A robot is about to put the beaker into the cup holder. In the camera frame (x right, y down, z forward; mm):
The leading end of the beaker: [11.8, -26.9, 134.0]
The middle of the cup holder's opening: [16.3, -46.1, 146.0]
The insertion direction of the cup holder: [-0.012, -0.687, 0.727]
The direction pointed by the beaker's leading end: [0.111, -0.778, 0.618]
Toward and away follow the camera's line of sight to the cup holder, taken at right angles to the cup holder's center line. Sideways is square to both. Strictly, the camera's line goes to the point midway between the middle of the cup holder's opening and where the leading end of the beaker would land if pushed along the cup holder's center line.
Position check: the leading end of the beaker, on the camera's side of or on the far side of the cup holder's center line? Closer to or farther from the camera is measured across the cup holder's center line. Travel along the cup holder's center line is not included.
far side

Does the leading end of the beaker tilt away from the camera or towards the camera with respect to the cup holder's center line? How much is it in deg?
towards, 6 degrees

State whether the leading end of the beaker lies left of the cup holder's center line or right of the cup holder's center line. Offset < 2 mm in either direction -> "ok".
left

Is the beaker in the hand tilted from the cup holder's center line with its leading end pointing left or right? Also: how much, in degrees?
right, 9 degrees
